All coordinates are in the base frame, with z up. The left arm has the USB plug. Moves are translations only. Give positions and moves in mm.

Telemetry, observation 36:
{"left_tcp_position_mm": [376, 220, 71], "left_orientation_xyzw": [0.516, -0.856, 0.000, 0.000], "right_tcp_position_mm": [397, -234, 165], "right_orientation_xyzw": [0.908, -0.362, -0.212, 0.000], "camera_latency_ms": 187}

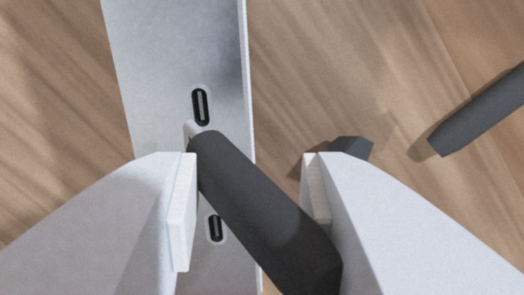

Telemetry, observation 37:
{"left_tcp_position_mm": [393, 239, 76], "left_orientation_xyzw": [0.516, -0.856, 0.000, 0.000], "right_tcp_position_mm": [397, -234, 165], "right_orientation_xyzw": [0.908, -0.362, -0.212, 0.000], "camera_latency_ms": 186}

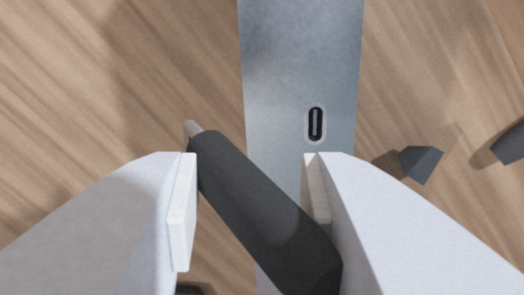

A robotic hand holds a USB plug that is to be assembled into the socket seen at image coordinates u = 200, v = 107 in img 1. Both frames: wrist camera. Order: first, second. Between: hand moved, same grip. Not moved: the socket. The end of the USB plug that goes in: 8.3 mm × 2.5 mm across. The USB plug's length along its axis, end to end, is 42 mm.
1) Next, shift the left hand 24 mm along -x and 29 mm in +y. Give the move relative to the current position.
[-24, 29, 0]

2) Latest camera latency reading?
186 ms
